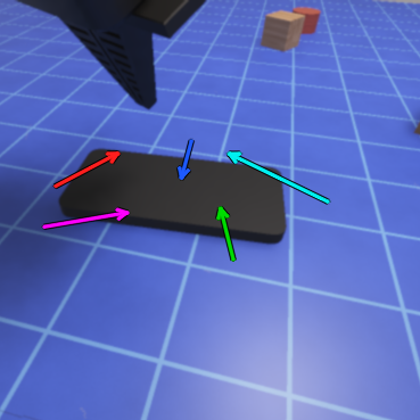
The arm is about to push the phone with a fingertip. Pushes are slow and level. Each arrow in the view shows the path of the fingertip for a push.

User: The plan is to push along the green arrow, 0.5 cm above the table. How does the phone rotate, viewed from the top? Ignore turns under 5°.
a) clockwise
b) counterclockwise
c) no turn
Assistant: b
